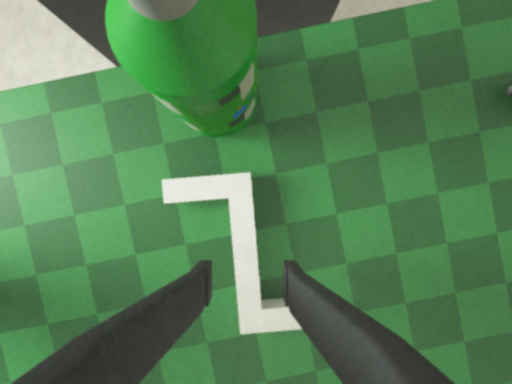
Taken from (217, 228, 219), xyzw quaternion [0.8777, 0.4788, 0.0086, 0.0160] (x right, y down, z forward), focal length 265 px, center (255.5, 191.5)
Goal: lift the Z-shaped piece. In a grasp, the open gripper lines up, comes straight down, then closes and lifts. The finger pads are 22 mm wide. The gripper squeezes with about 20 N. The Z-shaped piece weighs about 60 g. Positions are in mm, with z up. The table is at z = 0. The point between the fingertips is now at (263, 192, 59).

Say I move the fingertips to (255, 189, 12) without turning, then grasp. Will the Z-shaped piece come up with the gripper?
Yes

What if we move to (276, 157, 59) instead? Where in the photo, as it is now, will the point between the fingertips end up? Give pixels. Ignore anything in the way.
(210, 326)

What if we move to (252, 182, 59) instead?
(224, 272)
